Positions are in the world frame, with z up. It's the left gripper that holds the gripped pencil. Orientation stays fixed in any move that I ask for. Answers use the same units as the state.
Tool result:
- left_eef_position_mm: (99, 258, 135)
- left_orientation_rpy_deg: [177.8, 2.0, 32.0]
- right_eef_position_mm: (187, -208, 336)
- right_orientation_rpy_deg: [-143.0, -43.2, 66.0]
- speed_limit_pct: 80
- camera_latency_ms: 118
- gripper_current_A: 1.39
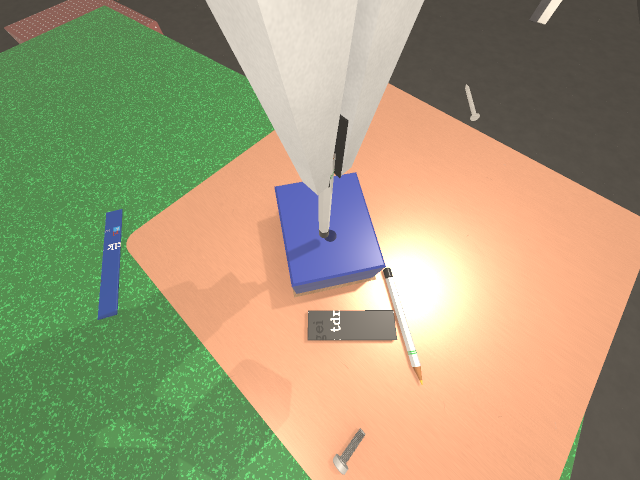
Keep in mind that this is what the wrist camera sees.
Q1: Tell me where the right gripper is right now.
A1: (187, -208, 336)
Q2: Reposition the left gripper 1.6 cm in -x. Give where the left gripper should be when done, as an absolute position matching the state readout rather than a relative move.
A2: (83, 258, 135)
